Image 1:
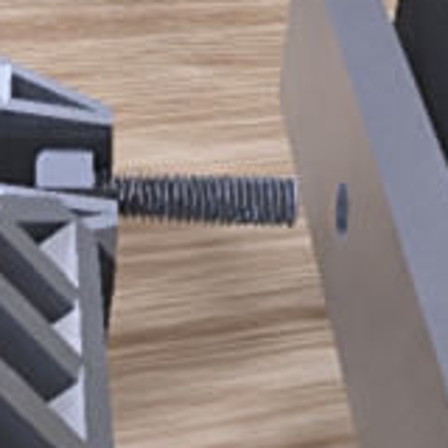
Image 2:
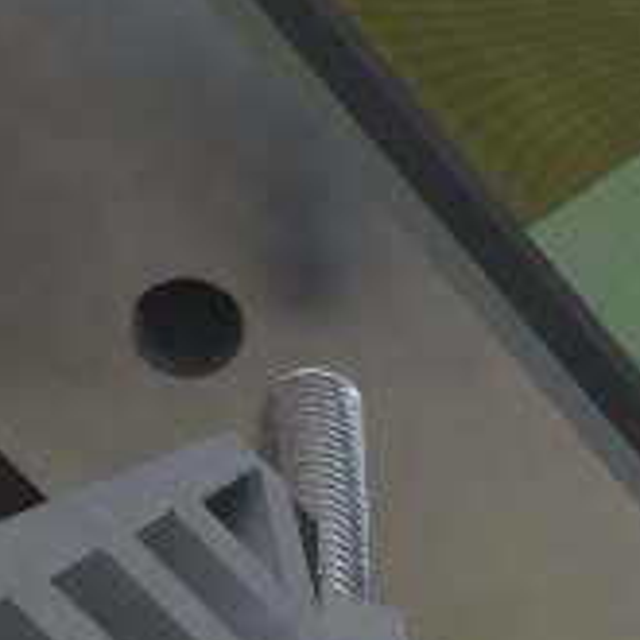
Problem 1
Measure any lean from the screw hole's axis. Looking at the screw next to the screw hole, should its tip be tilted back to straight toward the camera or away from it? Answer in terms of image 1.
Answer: Its tip should be tilted back away from the camera.

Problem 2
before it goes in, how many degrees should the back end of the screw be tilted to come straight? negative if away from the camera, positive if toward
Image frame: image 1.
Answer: +2°

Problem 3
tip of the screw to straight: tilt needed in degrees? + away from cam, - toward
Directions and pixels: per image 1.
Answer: +2°

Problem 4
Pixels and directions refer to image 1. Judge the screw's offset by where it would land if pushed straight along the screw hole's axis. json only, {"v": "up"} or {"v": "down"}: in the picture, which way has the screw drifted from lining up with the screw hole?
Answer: {"v": "up"}

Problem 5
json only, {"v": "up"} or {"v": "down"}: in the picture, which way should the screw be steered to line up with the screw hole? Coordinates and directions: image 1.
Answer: {"v": "down"}

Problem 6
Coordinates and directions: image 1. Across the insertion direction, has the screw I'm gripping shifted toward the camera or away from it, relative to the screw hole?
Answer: It has shifted toward the camera.

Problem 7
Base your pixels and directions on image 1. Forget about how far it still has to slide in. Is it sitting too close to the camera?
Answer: Yes

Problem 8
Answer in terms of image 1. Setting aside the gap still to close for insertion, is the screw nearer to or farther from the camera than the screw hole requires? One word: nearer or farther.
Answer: nearer
